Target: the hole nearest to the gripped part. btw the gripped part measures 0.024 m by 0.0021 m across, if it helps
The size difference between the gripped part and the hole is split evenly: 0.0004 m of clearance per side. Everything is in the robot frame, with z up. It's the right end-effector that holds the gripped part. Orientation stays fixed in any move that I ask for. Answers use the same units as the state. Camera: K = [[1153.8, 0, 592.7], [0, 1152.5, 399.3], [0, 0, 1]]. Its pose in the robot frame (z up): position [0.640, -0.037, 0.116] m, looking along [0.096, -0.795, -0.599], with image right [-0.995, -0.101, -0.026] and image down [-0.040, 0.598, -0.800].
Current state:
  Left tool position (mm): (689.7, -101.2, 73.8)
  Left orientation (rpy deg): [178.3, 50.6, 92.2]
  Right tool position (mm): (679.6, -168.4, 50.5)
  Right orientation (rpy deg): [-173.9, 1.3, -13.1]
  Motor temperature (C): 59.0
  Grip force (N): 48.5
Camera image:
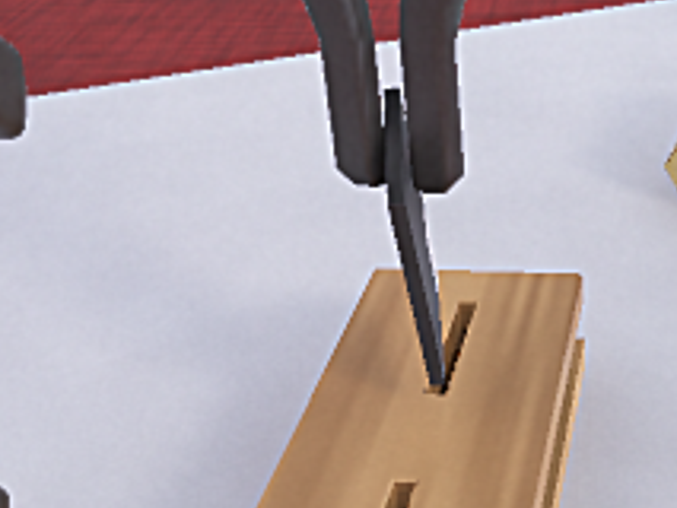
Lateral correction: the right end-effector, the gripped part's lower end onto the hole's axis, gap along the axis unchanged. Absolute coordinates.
(679.0, -175.0, 50.5)

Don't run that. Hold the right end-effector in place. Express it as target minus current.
(0.0, 0.0, 0.0)
